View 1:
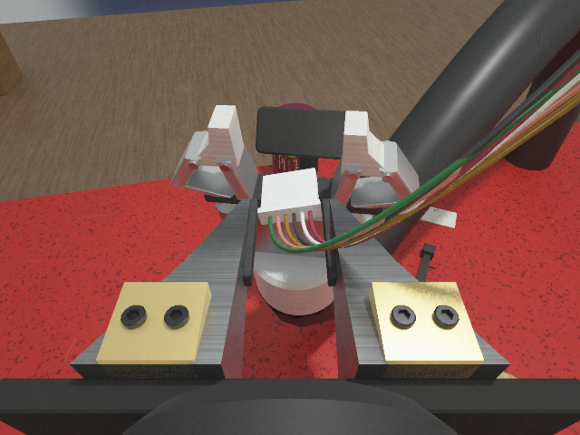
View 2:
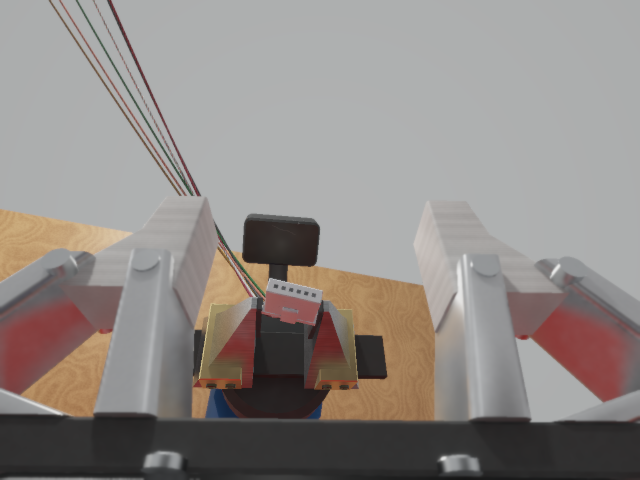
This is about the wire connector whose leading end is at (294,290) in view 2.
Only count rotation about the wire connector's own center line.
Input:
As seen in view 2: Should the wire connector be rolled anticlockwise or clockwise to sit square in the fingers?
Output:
Anticlockwise
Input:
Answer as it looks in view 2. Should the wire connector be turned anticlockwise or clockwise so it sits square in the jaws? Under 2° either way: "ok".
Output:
Anticlockwise
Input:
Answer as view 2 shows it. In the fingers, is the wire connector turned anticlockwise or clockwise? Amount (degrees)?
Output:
Clockwise, 11°
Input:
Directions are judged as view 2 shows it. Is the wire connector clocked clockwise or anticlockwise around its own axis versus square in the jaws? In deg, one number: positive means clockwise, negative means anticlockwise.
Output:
11
